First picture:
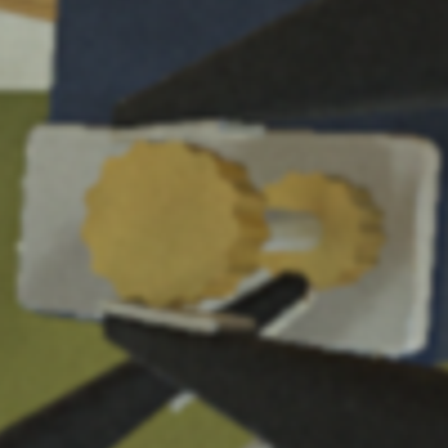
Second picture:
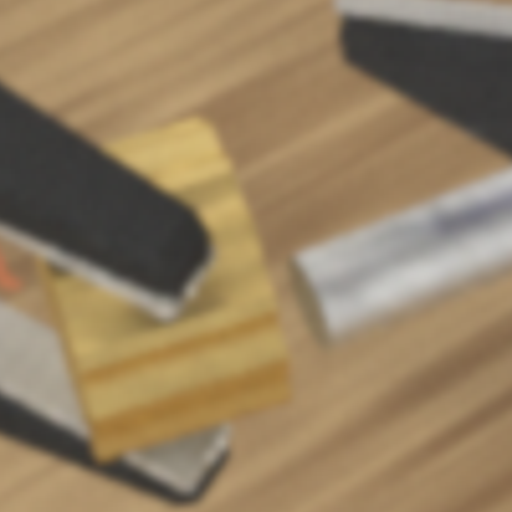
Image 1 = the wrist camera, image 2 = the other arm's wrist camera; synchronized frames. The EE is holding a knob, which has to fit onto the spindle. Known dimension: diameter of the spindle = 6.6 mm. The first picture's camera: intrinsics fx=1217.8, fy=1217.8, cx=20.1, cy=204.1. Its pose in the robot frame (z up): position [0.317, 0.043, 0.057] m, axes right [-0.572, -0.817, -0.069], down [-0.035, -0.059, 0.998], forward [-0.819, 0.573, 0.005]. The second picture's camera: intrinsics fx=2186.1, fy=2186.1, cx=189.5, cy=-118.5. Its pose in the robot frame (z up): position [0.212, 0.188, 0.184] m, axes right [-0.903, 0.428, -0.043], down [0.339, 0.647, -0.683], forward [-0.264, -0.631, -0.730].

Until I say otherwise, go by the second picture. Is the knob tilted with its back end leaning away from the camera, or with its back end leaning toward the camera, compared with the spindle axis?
away
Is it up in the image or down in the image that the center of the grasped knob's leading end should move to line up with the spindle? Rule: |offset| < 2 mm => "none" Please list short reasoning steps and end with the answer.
Leading end at (243, 258), spindle at (308, 303)
Gap along the axis ≈ 2.5 mm
Pushed straight on, it lands at (276, 245)
Its miss has a component of 66.2 px up in the image
Scale that way ≈ 15.19 px/mm
Offset = 66.2 / 15.19 = 4.4 mm
Final answer: down
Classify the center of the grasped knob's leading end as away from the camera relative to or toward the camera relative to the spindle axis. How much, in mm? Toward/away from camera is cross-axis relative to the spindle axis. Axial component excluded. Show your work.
The second picture: leading end at (243, 258), spindle at (308, 303)
The first picture: leading end at (194, 226), spindle at (166, 224)
Let g be the gap along the axis, d the offset away from the second picture's camera, and s the offset downward in the second picture
s ≈ -4.4 mm
In the second picture it looks 3.0 mm out along the axis: 0.97 g + 0.23 d = 3.0
In the first picture it looks 0.1 mm across the axis (down is positive): -0.85 d - 0.53 s = 0.1
Solving: g = 2.5 mm, d = 2.6 mm
Final answer: away, 2.6 mm
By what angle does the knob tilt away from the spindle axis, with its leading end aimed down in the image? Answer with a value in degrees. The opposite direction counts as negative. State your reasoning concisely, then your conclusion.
Leading end at (243, 258)
10 mm back along its center line: (101, 303)
If it were straight, that would be at (106, 313)
The difference has a component of 11.4 px up in the image
At about 15.24 px/mm, that's 11.4 / 15.24 = 0.7 mm
Its back end leans asin(0.7 / 10) = 4° that way, so its leading end points down in the image
Final answer: 4
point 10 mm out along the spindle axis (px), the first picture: (130, 223)
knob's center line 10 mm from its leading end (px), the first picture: (166, 223)
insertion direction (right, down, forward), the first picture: [0.55, 0.03, 0.84]
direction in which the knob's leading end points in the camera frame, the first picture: [0.46, 0.06, 0.89]
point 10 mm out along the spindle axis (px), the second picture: (170, 360)
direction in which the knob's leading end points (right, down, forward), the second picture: [0.95, -0.27, 0.16]
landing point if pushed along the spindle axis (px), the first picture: (202, 227)
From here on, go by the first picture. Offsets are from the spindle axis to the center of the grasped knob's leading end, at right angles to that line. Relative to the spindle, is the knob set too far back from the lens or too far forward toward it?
Too far forward toward the lens, 5.1 mm.
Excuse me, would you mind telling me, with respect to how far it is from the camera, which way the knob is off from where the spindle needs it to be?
Too near the camera
